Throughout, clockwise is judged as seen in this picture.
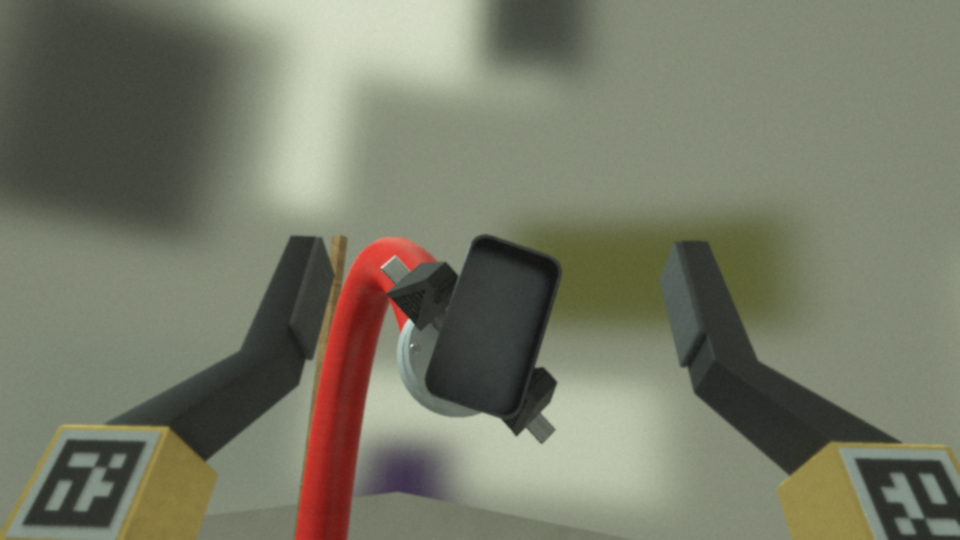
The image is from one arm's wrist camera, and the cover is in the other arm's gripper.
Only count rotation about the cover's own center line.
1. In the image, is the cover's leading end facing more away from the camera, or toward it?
Toward
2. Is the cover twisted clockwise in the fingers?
No
